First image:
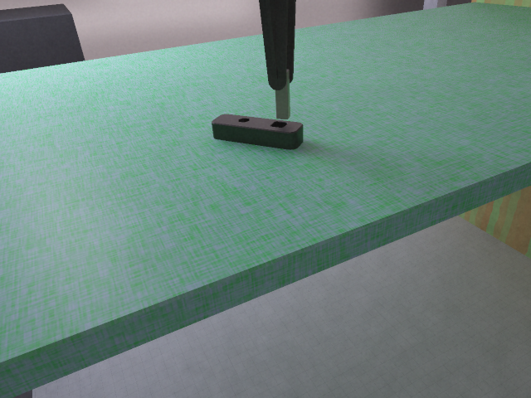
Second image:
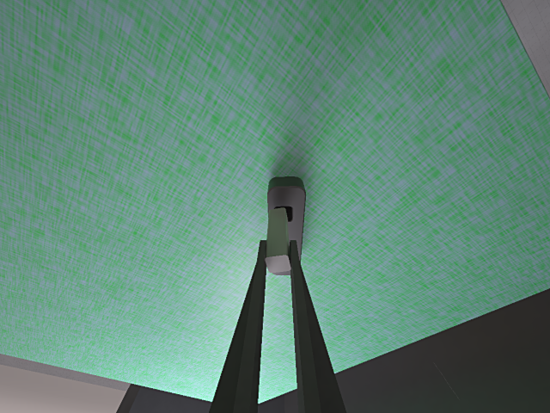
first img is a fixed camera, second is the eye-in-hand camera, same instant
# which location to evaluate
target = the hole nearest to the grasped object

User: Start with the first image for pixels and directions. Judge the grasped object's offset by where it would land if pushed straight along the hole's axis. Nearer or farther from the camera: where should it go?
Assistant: nearer
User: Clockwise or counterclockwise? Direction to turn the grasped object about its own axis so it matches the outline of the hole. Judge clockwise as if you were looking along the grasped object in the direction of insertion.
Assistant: clockwise
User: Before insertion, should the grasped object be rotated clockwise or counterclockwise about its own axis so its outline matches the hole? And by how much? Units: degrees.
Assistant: clockwise, 10.4°
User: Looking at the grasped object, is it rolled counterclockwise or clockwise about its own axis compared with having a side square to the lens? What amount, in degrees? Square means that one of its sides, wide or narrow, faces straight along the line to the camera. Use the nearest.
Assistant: Hard to tell from this view: somewhere between 33.0° clockwise and 5.0° counterclockwise. I'd look again from closer, or from another side.
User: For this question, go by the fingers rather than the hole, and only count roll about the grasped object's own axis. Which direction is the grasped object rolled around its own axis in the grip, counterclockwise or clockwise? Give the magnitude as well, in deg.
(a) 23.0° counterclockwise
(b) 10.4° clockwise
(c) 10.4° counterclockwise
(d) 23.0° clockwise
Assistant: c
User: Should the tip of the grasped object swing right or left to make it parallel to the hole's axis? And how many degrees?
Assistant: 0.0°
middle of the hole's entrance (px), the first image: (278, 124)
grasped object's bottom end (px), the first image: (283, 117)
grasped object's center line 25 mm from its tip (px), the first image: (282, 95)
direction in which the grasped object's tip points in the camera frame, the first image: [0.05, 0.85, 0.52]
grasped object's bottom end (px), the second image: (278, 215)
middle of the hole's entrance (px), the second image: (283, 214)
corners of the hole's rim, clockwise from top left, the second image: (274, 206), (292, 206), (292, 221), (274, 221)
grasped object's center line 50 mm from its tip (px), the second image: (278, 262)
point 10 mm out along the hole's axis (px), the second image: (283, 221)
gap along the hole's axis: 7.5 mm
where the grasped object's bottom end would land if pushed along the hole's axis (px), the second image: (278, 210)
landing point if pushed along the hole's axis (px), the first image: (283, 123)
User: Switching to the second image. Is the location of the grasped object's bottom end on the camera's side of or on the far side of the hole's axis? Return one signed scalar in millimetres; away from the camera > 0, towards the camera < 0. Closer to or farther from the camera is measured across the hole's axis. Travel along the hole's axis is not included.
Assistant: -3.9
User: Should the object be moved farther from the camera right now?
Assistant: Yes
